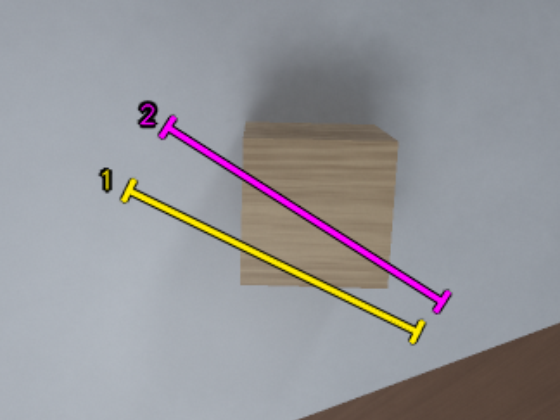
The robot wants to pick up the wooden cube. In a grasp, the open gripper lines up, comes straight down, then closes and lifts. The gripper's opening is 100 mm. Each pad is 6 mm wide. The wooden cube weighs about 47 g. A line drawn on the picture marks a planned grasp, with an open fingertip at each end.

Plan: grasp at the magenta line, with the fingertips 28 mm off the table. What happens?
It's held firmly, and lifts cleanly.
